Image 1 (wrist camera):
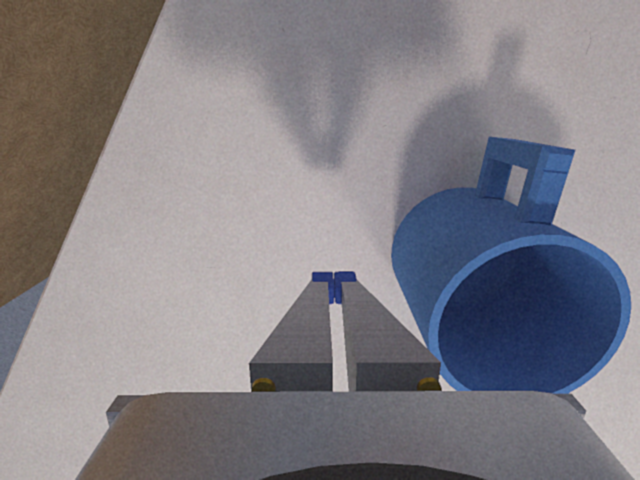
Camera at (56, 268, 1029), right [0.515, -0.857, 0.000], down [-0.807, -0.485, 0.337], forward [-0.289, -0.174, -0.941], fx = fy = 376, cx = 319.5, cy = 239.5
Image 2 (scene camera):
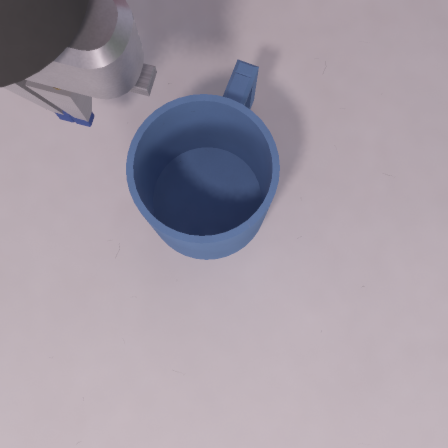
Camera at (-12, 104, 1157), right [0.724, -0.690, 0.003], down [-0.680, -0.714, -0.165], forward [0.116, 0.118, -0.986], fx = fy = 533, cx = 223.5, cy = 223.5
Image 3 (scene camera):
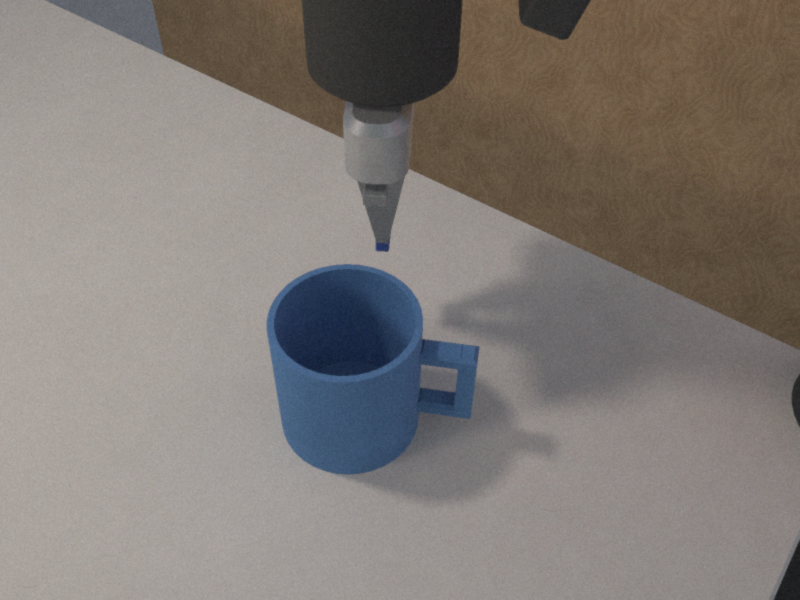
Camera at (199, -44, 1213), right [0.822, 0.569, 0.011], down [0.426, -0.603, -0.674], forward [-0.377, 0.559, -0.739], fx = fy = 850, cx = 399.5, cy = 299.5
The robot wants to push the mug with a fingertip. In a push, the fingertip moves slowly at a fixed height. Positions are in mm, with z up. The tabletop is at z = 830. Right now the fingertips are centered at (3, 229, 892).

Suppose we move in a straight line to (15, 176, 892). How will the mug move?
It slides, and turns counterclockwise by about 15° (seen from above).

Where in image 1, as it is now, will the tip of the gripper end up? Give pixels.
(456, 315)

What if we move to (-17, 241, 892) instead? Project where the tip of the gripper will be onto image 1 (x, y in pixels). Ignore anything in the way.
(284, 303)

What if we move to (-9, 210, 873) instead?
(353, 300)

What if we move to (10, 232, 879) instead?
(335, 248)

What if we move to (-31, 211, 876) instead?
(328, 336)
